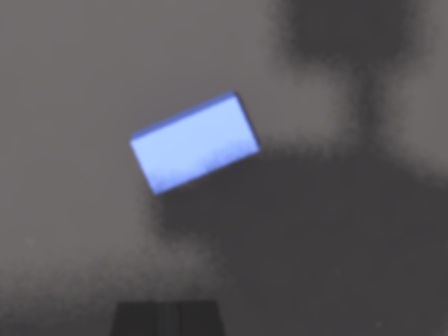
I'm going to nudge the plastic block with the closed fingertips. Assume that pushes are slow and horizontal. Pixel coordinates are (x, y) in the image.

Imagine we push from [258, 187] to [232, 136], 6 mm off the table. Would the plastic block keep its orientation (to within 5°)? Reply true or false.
false

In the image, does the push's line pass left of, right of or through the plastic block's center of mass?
Right of it

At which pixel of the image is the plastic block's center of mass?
[194, 141]

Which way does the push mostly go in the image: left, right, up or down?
up
